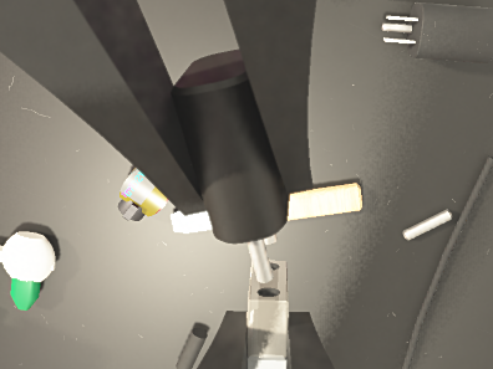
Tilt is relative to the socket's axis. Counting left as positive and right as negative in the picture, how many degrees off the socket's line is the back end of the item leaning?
14°
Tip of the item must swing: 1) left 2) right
1
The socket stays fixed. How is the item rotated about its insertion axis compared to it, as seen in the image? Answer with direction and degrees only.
clockwise 5 degrees
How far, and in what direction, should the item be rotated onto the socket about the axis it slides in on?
5 degrees counterclockwise
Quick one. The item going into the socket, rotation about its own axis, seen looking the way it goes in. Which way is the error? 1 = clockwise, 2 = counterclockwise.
1
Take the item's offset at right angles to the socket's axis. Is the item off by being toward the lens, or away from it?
Toward the lens, 6.3 mm.
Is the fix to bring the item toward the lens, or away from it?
Away from the lens, 6.3 mm.
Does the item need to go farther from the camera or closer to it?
Farther from the camera, by 6.3 mm.
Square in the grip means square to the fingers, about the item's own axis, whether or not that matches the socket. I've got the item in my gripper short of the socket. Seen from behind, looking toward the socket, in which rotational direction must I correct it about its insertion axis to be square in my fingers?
Counter-clockwise
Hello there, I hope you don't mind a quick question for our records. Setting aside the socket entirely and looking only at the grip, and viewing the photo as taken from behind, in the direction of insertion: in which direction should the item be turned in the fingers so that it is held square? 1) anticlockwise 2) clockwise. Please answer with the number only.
1
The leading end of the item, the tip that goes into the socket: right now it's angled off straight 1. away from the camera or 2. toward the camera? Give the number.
1
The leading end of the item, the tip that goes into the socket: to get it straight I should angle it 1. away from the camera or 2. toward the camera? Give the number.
2
